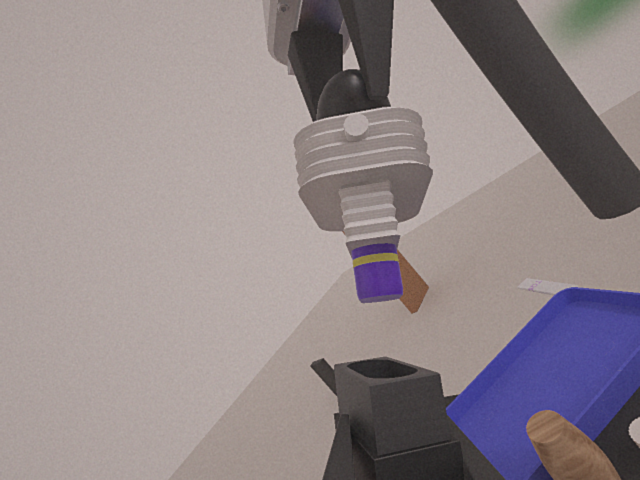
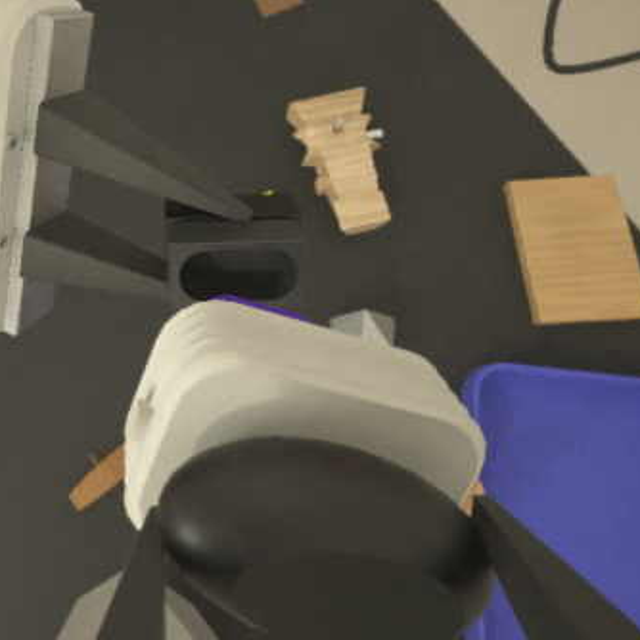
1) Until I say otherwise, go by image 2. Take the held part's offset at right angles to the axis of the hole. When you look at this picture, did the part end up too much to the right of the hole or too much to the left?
right
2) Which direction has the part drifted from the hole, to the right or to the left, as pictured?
It has drifted to the right.
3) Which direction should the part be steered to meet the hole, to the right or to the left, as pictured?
It should be steered to the left.
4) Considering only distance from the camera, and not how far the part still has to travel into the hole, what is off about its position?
It is too far from the camera
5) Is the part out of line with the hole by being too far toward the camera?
No
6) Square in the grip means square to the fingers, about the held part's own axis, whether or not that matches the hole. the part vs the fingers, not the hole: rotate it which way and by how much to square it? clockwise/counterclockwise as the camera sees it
counterclockwise, 21°
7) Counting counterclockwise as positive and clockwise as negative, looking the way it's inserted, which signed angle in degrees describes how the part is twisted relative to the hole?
-21°
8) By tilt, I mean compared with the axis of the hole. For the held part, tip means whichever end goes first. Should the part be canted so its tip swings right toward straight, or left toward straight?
Right
